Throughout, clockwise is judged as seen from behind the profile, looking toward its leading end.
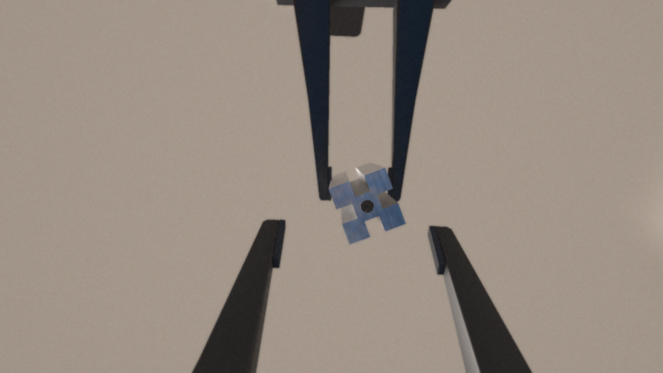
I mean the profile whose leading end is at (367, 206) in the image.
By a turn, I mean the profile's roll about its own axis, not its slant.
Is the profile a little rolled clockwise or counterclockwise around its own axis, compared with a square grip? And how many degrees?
Clockwise, 21 degrees
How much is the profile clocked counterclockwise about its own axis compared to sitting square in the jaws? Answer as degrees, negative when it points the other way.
-21
